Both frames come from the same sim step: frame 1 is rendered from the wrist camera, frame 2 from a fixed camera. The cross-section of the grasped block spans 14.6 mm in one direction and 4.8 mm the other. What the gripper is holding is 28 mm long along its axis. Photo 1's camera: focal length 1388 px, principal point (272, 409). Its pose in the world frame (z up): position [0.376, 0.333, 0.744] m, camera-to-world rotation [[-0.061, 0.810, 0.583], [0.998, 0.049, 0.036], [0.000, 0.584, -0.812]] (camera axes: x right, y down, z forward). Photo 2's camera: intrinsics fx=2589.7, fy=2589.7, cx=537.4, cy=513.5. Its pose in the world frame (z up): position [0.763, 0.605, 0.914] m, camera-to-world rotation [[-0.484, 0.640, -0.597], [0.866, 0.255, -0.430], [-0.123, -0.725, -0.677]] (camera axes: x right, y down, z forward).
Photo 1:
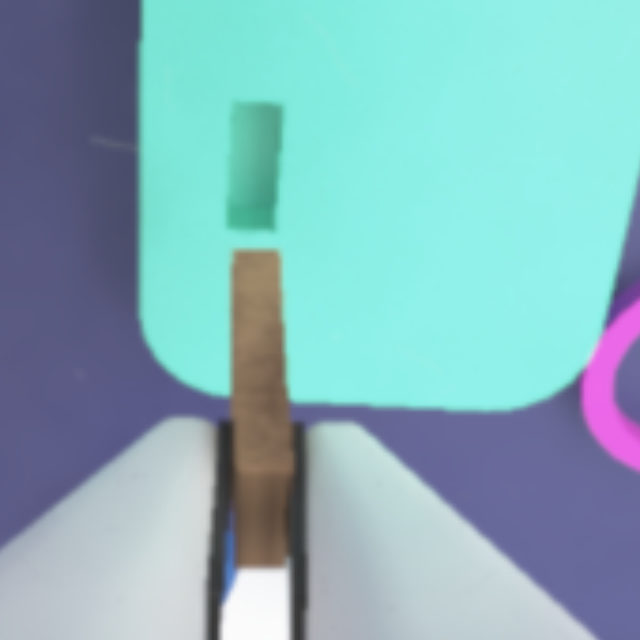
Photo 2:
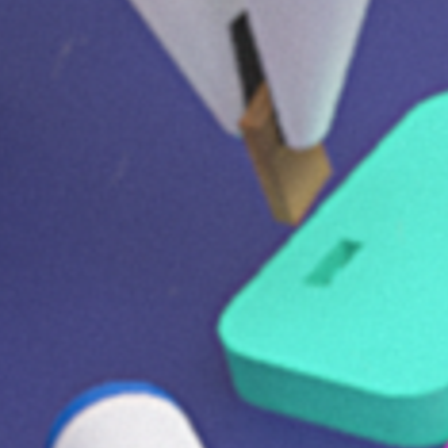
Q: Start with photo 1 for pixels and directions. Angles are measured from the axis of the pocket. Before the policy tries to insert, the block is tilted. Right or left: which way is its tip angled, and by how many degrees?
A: Left, 2 degrees

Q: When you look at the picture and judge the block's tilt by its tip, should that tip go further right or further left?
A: The tip should go further right.

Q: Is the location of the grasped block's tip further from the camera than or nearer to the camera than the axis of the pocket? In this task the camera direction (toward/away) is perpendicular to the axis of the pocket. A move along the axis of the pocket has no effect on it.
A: further

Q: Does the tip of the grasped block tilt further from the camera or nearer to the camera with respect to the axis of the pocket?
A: nearer

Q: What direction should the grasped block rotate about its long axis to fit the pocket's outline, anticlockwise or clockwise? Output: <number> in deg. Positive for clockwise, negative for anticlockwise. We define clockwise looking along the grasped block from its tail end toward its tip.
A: 2
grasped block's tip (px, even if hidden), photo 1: (253, 300)
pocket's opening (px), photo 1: (254, 168)
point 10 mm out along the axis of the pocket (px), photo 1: (253, 211)
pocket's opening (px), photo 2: (333, 263)
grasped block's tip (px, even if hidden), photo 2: (304, 197)
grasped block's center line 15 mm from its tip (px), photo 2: (284, 144)
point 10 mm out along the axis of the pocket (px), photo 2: (324, 222)
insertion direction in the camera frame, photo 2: [0.12, 0.73, 0.68]
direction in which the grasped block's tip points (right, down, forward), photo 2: [0.18, 0.57, 0.80]
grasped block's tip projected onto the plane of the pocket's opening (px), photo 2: (322, 277)
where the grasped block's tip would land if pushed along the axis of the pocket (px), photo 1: (255, 208)
